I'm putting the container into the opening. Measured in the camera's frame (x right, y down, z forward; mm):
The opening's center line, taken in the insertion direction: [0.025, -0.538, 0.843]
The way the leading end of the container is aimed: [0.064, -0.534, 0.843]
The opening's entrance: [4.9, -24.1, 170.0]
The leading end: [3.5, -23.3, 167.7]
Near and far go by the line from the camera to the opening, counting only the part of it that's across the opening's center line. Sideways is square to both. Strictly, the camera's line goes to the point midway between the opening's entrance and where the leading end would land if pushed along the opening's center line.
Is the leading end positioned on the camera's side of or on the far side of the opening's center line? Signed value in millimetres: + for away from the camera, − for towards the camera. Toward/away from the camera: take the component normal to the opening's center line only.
-1
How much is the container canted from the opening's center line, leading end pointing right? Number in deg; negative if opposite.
2.2
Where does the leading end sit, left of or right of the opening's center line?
left
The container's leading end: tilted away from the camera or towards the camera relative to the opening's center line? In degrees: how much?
away, 0.2°
